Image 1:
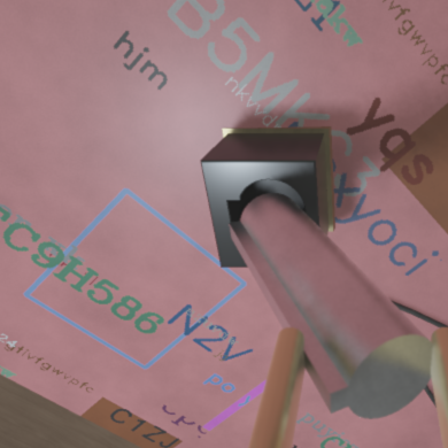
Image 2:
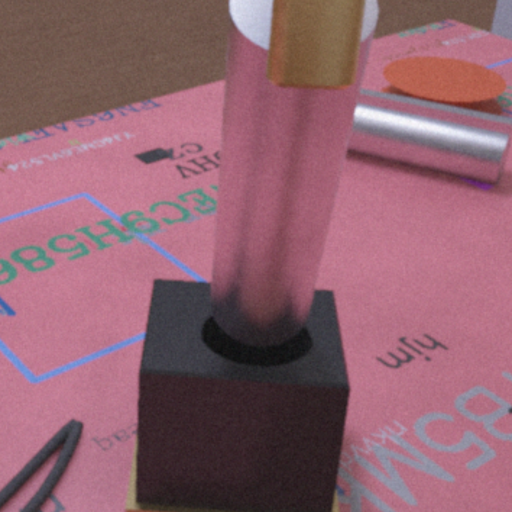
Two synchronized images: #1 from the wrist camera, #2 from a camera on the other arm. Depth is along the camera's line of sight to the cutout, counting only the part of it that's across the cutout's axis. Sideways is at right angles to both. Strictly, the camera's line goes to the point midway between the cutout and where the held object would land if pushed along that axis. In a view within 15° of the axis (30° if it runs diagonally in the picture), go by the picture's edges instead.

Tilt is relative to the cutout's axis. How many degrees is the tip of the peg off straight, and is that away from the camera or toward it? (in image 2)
28.0°, away from the camera
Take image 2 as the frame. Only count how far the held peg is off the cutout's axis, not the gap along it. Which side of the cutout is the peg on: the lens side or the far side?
the lens side
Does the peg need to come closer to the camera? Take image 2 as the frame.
No.
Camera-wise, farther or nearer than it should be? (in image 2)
Nearer
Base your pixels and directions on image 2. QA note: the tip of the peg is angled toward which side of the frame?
Left
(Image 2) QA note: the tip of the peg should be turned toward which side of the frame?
Right
